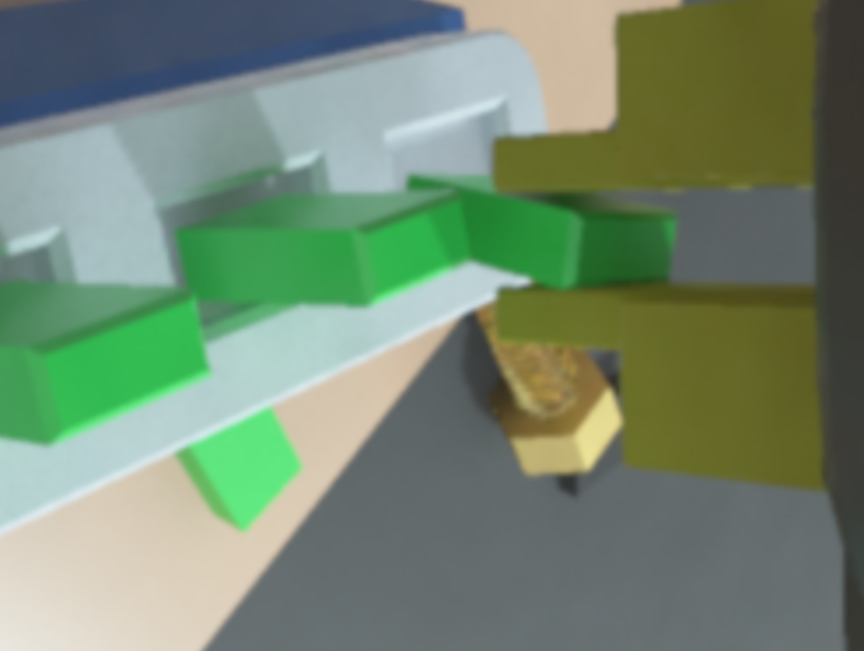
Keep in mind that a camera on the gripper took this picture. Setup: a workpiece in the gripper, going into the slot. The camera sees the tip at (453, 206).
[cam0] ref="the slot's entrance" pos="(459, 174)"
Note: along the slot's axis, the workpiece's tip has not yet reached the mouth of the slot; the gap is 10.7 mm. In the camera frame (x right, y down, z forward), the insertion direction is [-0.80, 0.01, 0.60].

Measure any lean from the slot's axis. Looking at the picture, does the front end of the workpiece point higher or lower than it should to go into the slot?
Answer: higher
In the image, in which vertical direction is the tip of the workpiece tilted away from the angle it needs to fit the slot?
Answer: Up
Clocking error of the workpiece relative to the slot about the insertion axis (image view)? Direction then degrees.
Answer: CW 14 deg
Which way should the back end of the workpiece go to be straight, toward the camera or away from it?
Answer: Away from the camera, by 10°.
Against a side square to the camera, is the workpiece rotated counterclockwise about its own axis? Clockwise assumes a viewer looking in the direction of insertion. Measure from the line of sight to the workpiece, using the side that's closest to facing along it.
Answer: Yes
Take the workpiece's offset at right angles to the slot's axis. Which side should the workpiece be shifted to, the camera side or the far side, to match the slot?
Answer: The far side, 13.2 mm.
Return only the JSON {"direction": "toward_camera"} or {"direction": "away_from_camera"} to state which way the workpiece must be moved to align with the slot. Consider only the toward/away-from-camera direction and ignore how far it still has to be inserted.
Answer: {"direction": "away_from_camera"}
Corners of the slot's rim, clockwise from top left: (393, 140), (501, 107), (518, 205), (413, 247)
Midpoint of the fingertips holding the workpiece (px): (534, 237)
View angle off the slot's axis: 48°
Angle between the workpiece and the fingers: 14°
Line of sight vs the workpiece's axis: 39°
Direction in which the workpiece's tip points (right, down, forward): [-0.68, -0.16, 0.72]
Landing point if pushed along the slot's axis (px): (390, 207)
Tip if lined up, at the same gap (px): (521, 172)
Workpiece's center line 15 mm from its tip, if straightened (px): (550, 204)
